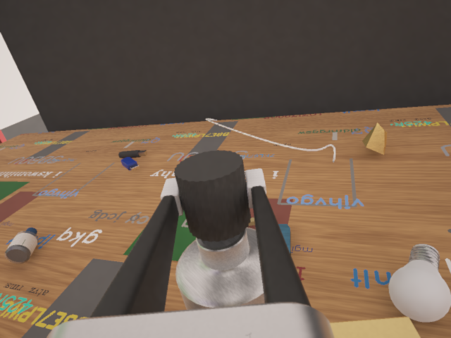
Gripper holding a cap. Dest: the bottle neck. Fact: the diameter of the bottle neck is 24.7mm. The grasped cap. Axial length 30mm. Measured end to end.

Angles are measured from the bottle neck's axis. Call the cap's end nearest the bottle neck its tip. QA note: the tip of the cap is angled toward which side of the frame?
Left
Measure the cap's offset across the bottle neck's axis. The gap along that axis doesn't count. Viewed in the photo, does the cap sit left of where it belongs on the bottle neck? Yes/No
No
